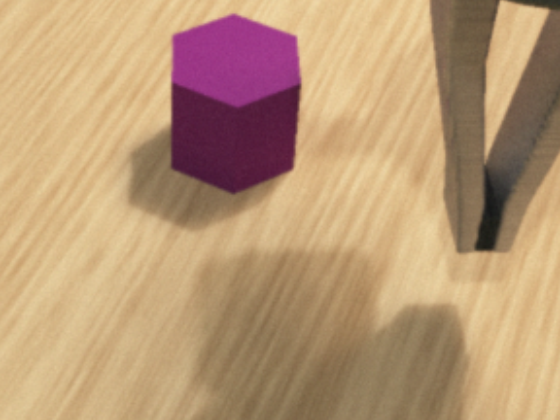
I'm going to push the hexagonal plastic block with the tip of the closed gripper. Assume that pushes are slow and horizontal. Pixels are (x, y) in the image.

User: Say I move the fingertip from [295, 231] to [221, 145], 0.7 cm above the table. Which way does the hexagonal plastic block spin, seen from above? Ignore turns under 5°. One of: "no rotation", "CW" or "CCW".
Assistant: CW
